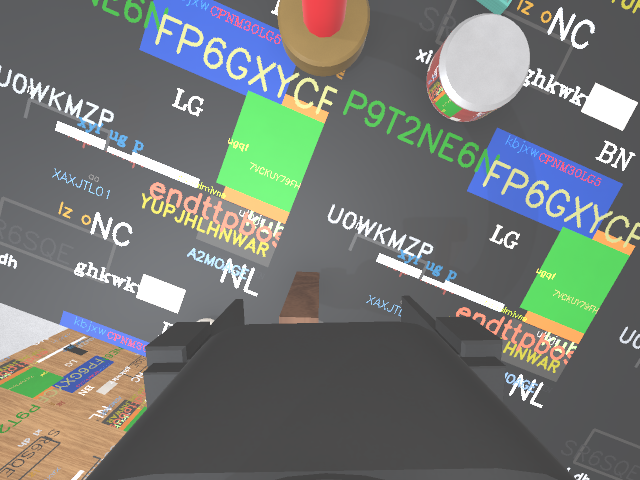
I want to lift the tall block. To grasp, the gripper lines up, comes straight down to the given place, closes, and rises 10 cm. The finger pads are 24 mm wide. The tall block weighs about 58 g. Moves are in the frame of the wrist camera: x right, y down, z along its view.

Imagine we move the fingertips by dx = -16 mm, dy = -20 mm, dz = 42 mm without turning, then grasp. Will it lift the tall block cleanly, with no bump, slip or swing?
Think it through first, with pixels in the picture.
Open fingertips: (241, 274) and (362, 272)
Their height above the table: 87 mm
Way in: clear.
Between the pads: nothing. They close 9 mm to the side of it.
Answer: No

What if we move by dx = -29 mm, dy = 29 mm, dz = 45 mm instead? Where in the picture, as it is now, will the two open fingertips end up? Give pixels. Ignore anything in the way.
(227, 333) and (346, 331)

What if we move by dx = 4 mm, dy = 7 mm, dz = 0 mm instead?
(252, 327) and (407, 324)

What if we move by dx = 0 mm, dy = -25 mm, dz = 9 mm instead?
(249, 274) and (395, 271)

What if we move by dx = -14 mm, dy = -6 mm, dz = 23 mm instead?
(236, 297) and (370, 295)

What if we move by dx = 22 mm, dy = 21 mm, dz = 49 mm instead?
(290, 323) and (407, 320)

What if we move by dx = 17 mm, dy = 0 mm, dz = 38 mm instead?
(281, 300) and (405, 298)

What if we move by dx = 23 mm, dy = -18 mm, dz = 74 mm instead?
(294, 271) and (398, 269)

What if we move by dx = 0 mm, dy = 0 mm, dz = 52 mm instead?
(263, 296) and (378, 294)
